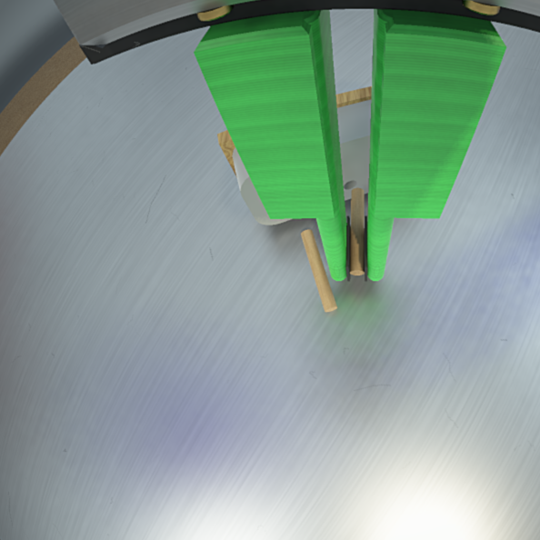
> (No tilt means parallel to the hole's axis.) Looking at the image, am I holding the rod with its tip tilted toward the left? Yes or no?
No

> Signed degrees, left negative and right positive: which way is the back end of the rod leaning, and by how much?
-21°

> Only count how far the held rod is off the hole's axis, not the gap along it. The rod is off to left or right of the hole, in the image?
Right

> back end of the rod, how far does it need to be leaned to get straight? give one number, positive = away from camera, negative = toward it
+6°

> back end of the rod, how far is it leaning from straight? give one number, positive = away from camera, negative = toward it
-6°

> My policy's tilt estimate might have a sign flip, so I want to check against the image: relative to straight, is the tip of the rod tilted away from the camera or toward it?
The tip is tilted away from the camera.
